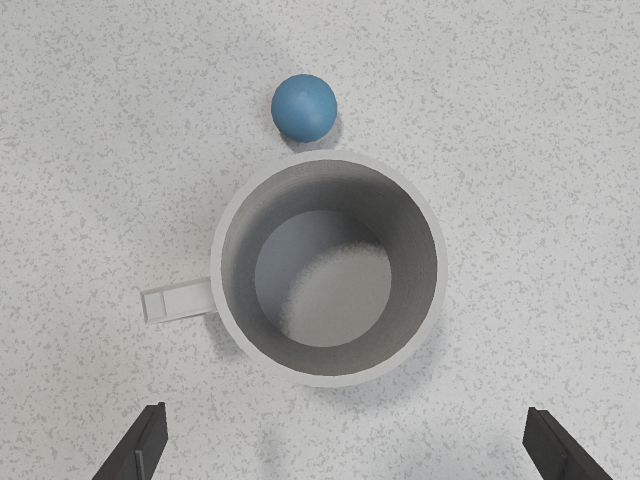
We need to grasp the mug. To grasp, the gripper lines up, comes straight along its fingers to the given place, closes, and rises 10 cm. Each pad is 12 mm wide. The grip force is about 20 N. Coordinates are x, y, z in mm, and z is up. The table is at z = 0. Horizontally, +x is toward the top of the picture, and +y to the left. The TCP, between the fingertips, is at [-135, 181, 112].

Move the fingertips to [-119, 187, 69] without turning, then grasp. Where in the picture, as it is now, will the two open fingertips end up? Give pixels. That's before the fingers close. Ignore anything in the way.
[186, 345] and [452, 349]

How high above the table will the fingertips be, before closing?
69 mm

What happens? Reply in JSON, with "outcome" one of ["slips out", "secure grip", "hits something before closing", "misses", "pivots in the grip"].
{"outcome": "slips out"}
